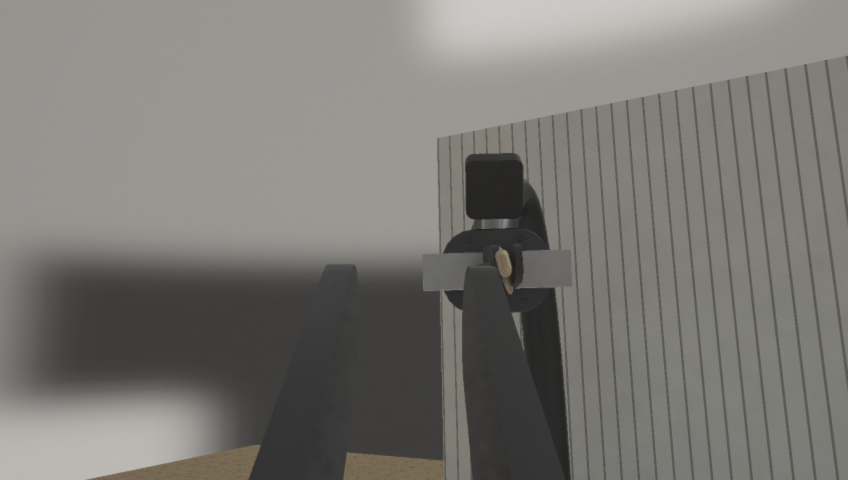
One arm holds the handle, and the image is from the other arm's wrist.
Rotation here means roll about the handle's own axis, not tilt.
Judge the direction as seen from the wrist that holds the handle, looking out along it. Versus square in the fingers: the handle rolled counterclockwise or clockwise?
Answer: Clockwise

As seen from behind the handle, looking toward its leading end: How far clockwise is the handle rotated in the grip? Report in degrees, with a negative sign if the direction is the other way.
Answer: 12

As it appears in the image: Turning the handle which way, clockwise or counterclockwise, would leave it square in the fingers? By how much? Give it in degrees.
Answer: 12° clockwise

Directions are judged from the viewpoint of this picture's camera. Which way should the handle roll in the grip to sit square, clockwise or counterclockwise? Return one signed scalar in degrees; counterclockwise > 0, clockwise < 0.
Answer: -12
